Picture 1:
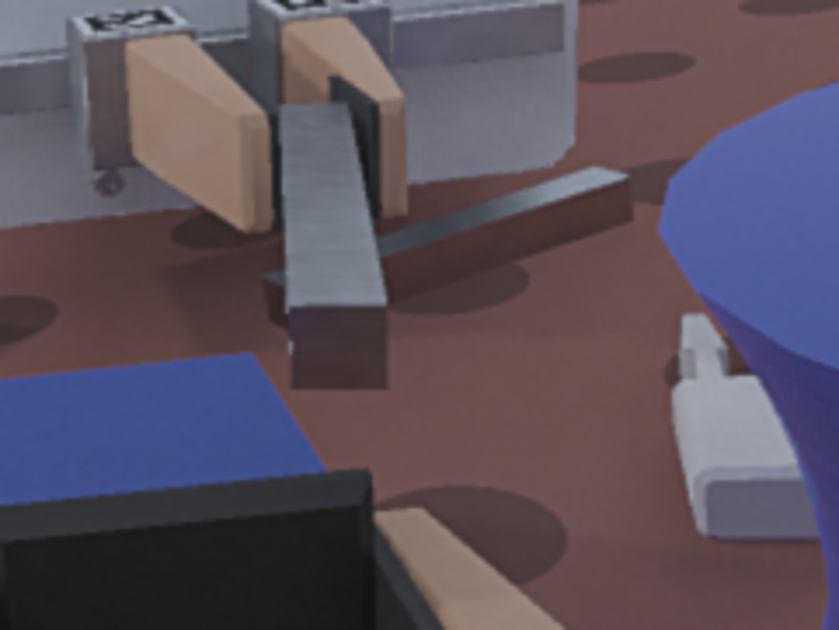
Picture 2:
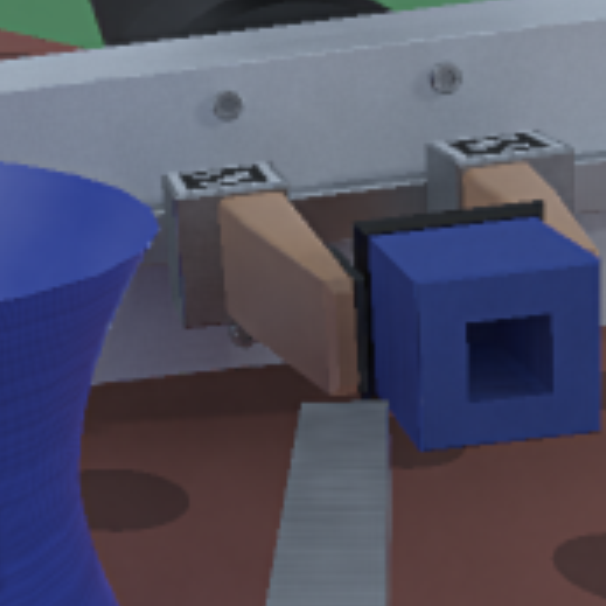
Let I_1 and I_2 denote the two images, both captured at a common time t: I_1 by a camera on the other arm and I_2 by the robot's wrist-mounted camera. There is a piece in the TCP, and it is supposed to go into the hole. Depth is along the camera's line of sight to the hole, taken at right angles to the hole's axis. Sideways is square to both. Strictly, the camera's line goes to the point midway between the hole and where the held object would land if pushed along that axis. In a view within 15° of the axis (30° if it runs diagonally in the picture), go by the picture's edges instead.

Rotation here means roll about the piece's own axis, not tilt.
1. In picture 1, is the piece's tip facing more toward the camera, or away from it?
Toward
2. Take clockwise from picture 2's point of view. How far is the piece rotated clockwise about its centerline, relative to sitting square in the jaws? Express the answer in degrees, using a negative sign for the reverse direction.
0
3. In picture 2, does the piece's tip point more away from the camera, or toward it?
Away
